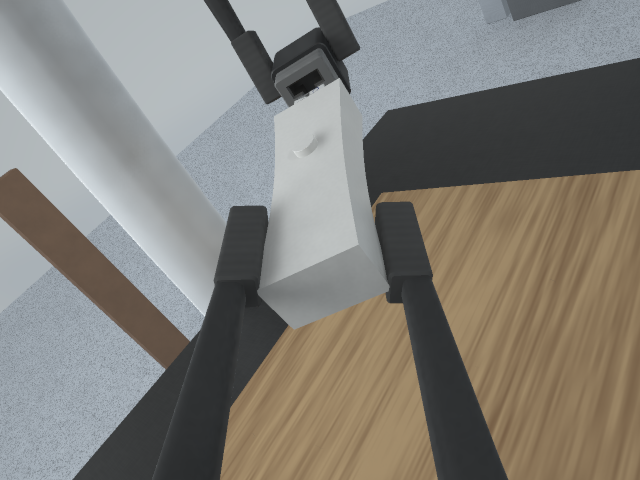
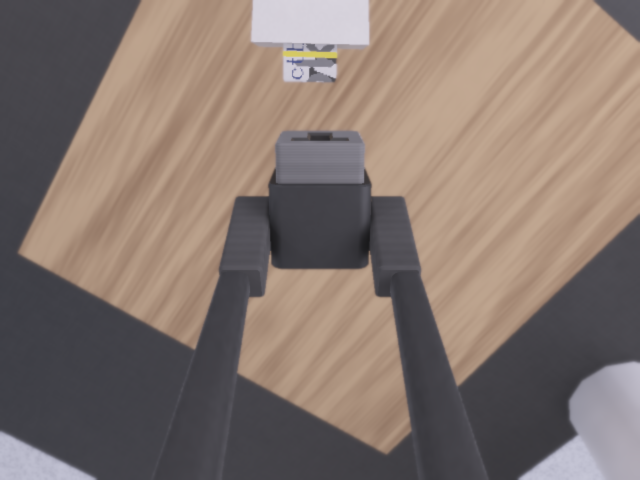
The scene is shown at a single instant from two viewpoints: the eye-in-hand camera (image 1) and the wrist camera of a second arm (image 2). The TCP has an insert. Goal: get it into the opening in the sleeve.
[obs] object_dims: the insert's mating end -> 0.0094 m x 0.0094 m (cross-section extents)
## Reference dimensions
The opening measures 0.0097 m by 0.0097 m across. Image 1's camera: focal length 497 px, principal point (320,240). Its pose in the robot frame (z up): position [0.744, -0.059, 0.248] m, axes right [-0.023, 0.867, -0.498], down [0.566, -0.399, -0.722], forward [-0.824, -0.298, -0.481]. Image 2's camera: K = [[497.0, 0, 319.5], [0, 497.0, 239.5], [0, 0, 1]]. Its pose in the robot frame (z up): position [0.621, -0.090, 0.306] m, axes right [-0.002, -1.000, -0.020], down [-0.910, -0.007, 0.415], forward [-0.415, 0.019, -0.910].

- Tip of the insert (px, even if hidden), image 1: (317,105)
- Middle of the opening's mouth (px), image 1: (311,93)
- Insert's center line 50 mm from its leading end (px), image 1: (321,217)
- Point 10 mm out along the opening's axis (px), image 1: (311,107)
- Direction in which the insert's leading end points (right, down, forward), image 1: [-0.02, -0.66, 0.75]
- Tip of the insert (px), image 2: (310,81)
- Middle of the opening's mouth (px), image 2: (320,136)
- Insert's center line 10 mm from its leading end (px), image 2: (310,24)
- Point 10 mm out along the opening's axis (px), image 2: (320,82)
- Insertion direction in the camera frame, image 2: [0.00, 0.94, 0.35]
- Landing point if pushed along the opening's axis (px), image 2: (310,136)
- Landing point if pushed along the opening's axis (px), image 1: (317,91)

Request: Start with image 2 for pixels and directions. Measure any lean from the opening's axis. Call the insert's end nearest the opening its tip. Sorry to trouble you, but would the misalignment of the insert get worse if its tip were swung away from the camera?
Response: No

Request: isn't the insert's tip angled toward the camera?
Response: yes

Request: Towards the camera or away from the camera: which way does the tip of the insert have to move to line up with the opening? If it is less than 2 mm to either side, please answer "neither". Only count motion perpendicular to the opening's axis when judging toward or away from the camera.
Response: neither

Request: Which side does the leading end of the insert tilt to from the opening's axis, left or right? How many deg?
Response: Left, 1.4 deg
